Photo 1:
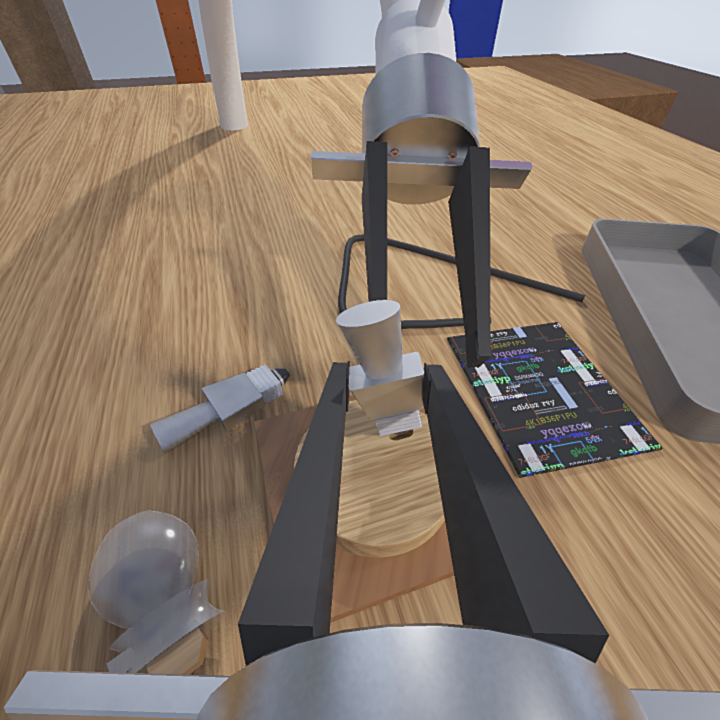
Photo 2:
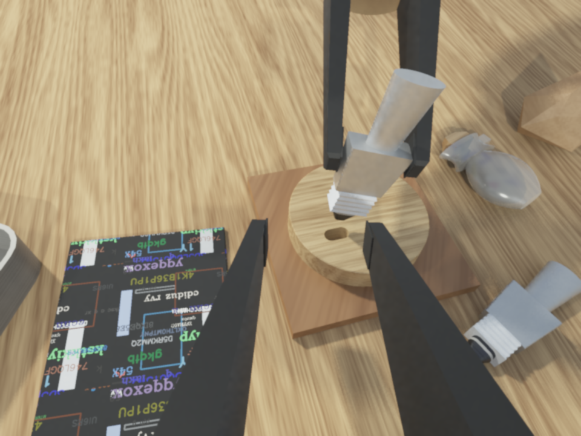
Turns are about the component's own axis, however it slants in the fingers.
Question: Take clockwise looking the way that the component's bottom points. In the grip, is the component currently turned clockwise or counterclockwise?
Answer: counterclockwise

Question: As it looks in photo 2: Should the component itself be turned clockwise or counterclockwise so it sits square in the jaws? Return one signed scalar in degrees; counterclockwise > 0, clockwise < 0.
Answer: -8
